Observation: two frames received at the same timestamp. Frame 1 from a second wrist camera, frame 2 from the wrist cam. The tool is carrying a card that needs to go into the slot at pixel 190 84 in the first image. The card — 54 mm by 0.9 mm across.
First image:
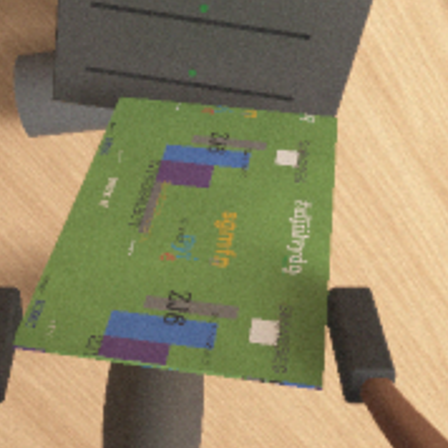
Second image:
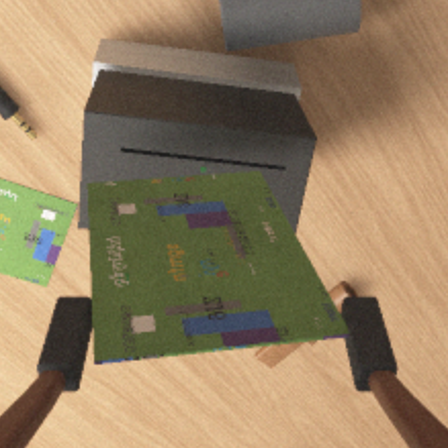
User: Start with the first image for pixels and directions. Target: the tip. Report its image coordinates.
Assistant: [227, 108]
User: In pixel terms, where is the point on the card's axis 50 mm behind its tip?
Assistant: [195, 235]
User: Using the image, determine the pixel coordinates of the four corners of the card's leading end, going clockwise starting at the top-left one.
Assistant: [125, 96], [332, 116], [331, 119], [125, 100]
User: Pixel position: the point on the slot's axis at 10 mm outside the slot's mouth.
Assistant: [188, 105]
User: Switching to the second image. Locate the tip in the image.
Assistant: [175, 177]
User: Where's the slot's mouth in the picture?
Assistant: [204, 159]
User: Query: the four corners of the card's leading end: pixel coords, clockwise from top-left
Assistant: [91, 182], [255, 170], [255, 173], [92, 185]
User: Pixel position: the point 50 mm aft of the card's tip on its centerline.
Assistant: [199, 260]
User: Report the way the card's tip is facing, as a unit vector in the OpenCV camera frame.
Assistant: [-0.17, -0.50, 0.85]
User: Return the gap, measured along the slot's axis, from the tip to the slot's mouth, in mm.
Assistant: 12.5 mm
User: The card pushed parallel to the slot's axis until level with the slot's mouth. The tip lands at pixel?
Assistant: [175, 162]
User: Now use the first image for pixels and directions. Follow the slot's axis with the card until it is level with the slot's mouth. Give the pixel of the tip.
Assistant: [227, 81]
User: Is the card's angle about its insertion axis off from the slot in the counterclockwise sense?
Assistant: Yes.
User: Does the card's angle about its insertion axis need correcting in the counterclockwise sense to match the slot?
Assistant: No.
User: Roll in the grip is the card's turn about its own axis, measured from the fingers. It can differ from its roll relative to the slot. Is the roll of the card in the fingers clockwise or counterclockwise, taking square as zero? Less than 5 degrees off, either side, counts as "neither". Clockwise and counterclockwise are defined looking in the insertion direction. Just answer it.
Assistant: neither
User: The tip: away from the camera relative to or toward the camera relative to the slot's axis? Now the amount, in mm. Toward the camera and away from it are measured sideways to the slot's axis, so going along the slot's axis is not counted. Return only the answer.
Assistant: Toward, 1.1 mm
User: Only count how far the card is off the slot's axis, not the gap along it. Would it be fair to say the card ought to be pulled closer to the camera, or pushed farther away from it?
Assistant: pushed
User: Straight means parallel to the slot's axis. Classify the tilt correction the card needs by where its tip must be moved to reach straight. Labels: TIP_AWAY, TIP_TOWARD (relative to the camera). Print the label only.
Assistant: TIP_TOWARD
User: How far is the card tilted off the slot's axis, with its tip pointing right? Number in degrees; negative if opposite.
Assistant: 7
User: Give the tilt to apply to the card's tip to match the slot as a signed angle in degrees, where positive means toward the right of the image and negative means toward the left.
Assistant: -7°
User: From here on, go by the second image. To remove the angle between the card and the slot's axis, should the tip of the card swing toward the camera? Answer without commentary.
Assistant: No
